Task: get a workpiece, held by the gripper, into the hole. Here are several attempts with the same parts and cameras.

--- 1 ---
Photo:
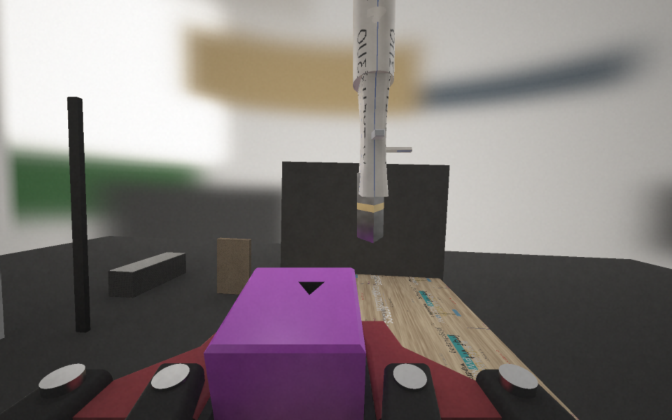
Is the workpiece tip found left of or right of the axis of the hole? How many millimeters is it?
right, 9.5 mm

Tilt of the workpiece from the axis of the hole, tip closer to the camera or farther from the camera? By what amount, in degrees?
closer, 7°
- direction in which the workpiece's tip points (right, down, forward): [0.01, 0.99, 0.14]

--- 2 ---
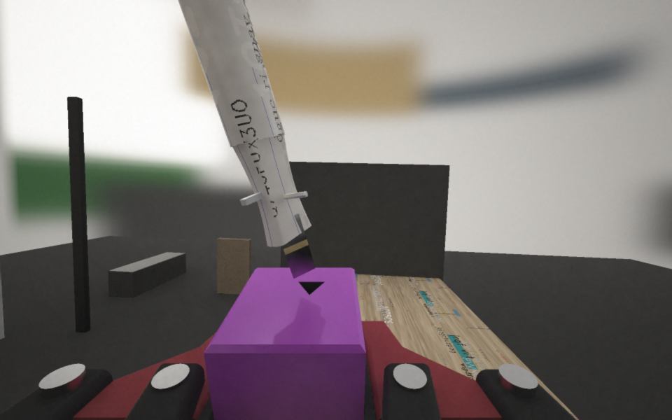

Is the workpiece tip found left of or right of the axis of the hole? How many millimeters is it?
left, 1.4 mm
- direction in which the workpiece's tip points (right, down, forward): [0.25, 0.93, 0.26]

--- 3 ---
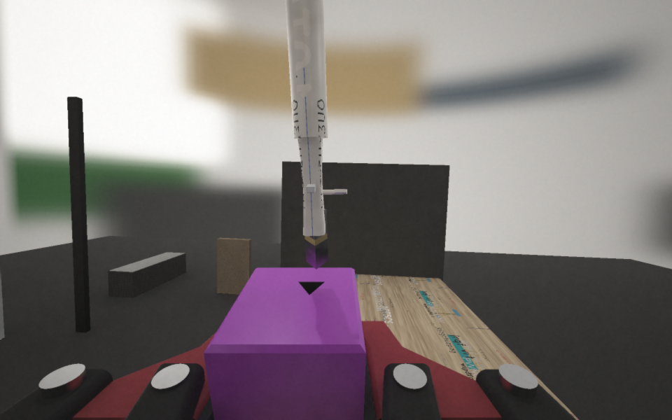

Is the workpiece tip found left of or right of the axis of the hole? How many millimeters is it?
right, 1.1 mm

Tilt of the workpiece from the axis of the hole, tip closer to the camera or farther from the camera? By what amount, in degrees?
closer, 2°
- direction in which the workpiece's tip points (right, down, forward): [0.03, 0.97, 0.23]

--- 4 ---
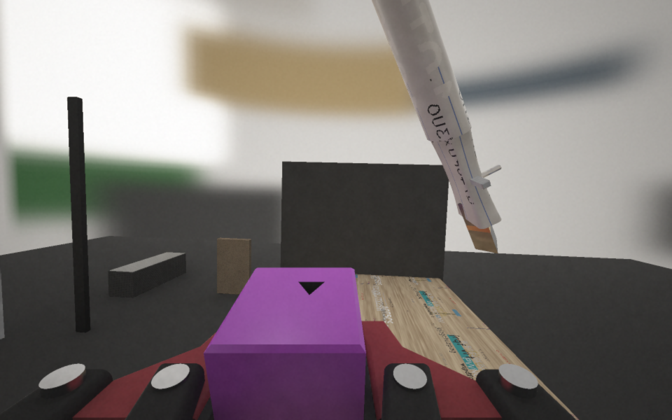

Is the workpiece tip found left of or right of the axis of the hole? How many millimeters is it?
right, 29.5 mm

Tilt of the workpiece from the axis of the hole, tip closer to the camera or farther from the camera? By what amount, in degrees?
farther, 12°
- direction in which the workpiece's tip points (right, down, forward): [0.47, 0.83, 0.31]

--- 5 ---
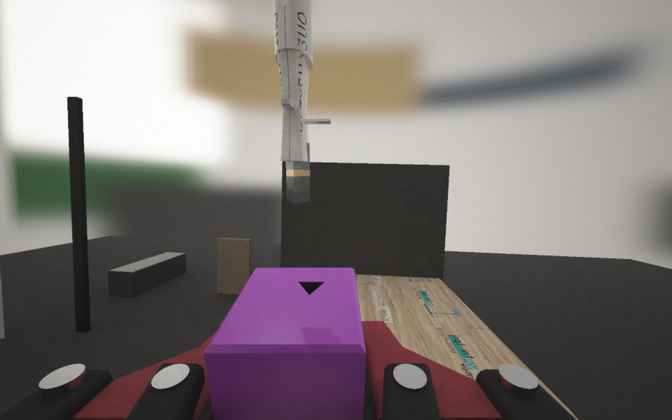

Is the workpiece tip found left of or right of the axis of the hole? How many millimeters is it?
left, 1.8 mm

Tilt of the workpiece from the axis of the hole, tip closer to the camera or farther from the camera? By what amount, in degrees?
closer, 7°
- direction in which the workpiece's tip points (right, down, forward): [0.00, 0.99, 0.14]
